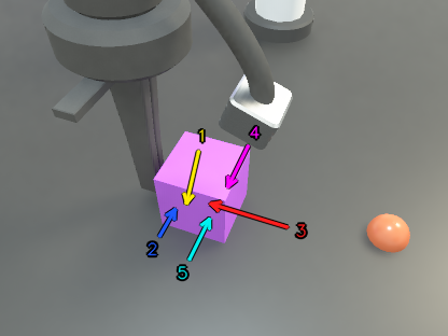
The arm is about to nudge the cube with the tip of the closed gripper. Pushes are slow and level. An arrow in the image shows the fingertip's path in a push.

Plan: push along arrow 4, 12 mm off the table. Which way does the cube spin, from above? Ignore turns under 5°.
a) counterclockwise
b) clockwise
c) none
b
